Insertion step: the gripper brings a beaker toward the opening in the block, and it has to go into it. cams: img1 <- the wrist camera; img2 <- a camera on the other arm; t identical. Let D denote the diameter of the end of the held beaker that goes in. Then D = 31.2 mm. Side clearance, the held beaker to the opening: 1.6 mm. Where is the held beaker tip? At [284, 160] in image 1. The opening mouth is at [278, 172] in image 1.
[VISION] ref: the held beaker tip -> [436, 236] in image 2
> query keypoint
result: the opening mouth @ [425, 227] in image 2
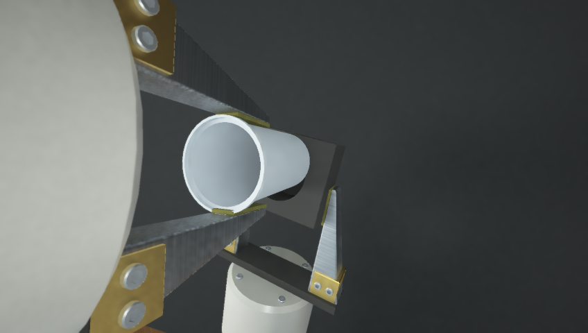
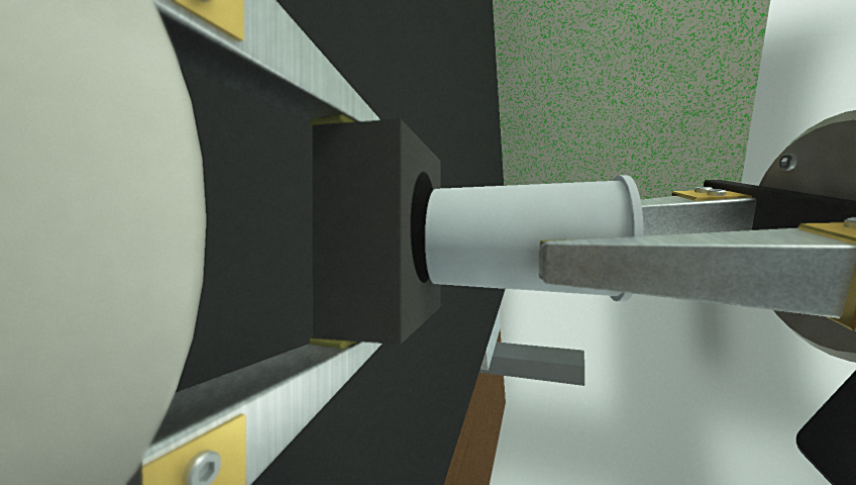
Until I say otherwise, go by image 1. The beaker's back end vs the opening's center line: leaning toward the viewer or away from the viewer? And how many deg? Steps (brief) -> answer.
If it were straight, the beaker would be seen about 25° from end-on
It's seen about 25° from end-on
Its back end leans 25 - 25 = 0°
So: 0°
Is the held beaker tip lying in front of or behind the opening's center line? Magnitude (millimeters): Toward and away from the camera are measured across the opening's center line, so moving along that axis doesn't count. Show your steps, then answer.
Image 1: leading end at [284, 160], opening at [278, 172]
Image 2: leading end at [436, 236], opening at [425, 227]
Let g be the gap along the axis, d the offset away from image 1's camera, and s the offset downward in image 1
s ≈ -6.3 mm
In image 1 it looks -4.2 mm out along the axis: 0.45 g + 0.89 d + 0.04 s = -4.2
In image 2 it looks 3.6 mm out along the axis: 0.97 g - 0.08 d - 0.22 s = 3.6
Solving: g = 1.8 mm, d = -5.4 mm
So: In front, 5.4 mm
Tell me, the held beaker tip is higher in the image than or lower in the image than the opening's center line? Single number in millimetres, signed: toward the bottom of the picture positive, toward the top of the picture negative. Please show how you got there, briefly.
Leading end at [284, 160], opening at [278, 172]
Gap along the axis ≈ 1.8 mm
Pushed straight in, it lands at [285, 160]
Its miss has a component of 10.7 px toward the top of the picture
Scale that way ≈ 1.71 px/mm
Offset = 10.7 / 1.71 = 6.3 mm
So: -6.3
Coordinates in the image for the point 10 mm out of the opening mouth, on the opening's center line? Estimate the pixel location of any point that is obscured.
[270, 173]
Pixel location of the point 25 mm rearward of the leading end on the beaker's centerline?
[262, 162]
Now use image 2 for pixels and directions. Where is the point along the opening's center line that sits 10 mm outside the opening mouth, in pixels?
[457, 227]
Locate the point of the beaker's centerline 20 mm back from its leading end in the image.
[498, 237]
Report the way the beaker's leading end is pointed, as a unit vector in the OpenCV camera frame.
[-0.97, -0.02, 0.23]
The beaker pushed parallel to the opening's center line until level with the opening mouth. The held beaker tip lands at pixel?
[431, 236]
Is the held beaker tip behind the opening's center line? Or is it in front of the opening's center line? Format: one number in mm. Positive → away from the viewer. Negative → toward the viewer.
7.8
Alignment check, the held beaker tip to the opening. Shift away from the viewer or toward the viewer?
Toward
